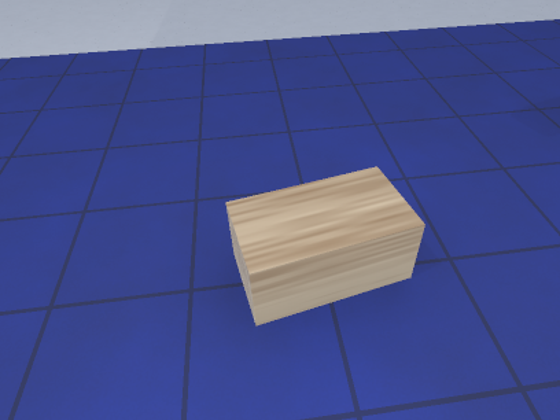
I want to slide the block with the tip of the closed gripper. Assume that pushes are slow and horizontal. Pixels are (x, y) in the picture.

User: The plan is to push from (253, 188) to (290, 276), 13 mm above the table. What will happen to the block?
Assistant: It slides, and turns counterclockwise by about 50° (seen from above).
